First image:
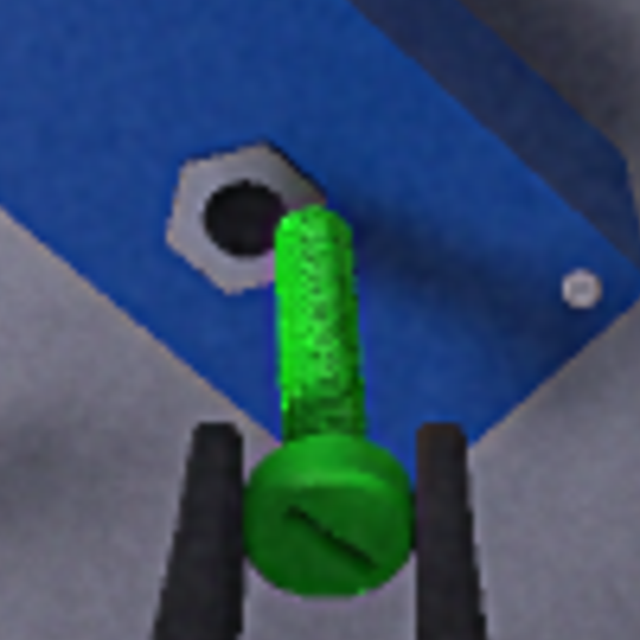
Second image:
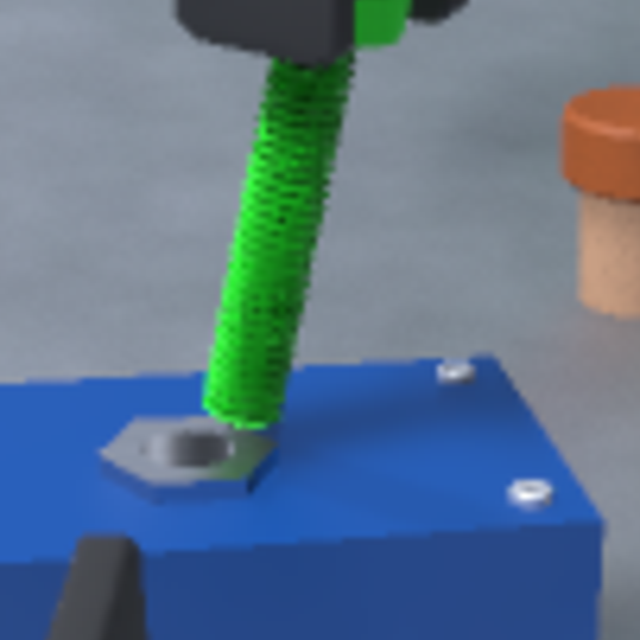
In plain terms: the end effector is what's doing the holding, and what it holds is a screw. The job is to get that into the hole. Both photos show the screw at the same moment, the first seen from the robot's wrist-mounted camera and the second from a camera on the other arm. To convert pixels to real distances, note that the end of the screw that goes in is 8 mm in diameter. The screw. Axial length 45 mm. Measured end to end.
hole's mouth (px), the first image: (245, 220)
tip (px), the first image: (313, 238)
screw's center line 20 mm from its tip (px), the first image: (320, 359)
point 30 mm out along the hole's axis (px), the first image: (227, 358)
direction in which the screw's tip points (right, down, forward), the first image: [-0.03, -0.59, 0.81]
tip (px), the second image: (241, 410)
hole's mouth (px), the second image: (188, 448)
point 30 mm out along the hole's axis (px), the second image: (188, 144)
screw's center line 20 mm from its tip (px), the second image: (280, 219)
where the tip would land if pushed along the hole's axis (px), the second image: (241, 428)
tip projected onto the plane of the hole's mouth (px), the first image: (314, 230)

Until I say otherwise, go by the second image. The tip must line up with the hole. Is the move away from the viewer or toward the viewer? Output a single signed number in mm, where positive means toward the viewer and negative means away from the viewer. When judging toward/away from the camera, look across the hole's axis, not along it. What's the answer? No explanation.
5

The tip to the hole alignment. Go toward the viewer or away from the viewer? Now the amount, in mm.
toward, 5 mm

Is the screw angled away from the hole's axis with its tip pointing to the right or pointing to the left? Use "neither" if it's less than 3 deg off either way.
left

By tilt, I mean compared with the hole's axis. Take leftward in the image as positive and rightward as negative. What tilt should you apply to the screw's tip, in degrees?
-10°
